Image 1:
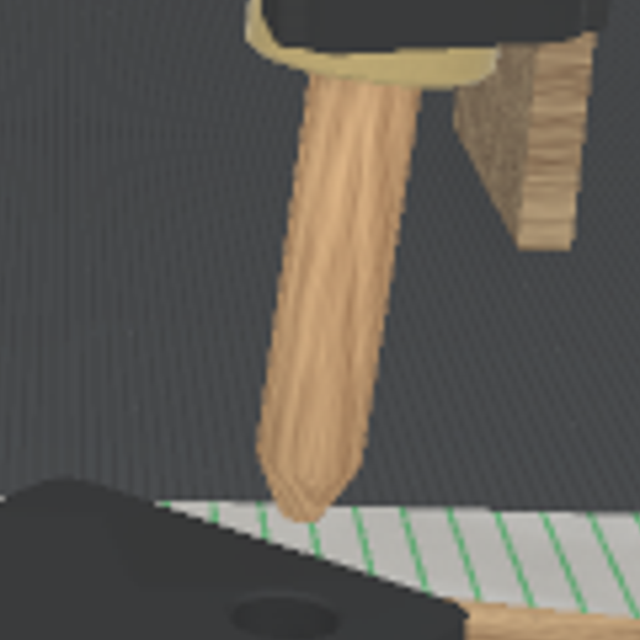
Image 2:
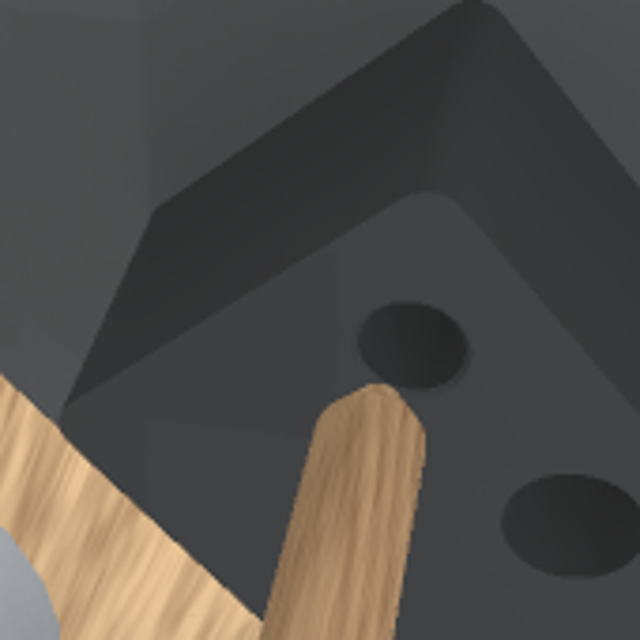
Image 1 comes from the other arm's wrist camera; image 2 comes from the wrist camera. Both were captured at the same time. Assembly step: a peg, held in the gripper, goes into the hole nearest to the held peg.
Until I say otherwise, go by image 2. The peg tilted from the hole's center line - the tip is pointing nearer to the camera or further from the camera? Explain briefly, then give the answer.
If it were straight, the peg would be seen about 40° from end-on
It's seen about 36° from end-on
Its tail end leans 40 - 36 = 4° nearer to the camera, so its tip points further from the camera
Answer: further
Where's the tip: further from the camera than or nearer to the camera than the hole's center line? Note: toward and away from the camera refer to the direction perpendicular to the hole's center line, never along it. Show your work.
Image 2: tip at (378,401), hole at (411,350)
Image 1: tip at (300,514), hole at (285,614)
Let g be the gap along the axis, d the offset away from image 2's camera, and s the offset to the right in image 2
s ≈ -1.8 mm
In image 2 it looks 4.9 mm out along the axis: 0.62 g + 0.79 d + 0.01 s = 4.9
In image 1 it looks 9.1 mm out along the axis: 0.91 g - 0.06 d - 0.41 s = 9.1
Solving: g = 9.1 mm, d = -0.9 mm
Answer: nearer
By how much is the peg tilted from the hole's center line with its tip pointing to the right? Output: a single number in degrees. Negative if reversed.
-1
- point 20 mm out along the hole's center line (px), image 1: (299,409)
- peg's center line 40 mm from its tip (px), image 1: (365,82)
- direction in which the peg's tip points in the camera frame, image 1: [-0.11, 0.91, 0.40]
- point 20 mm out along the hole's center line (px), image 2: (378,497)
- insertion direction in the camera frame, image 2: [0.19, -0.65, 0.74]
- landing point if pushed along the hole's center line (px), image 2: (393,337)
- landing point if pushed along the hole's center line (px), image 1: (293,606)
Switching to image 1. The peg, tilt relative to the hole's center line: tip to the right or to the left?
left
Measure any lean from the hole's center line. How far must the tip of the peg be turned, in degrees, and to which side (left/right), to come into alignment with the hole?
4 degrees, right
